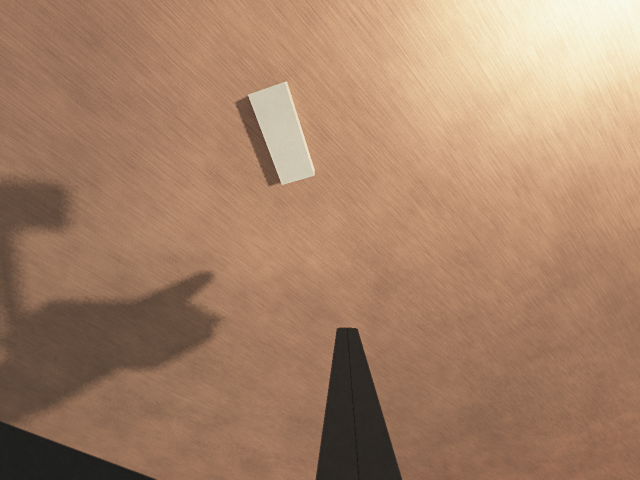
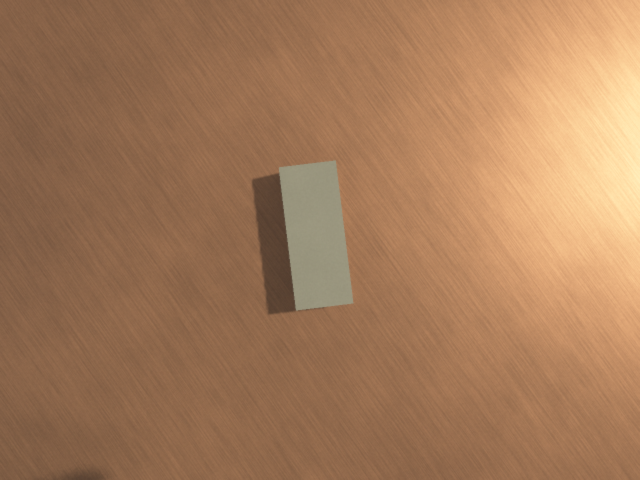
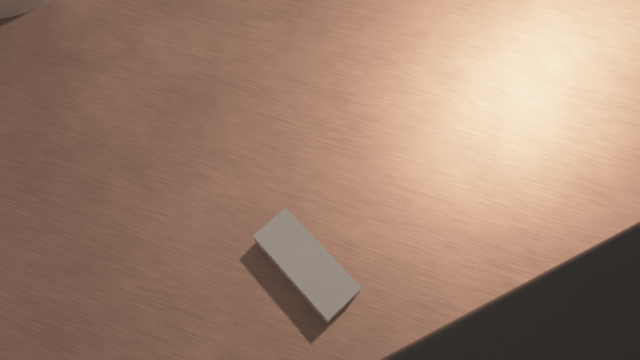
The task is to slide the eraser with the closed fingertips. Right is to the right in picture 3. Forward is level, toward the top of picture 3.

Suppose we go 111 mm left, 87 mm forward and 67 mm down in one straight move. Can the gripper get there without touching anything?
Yes.
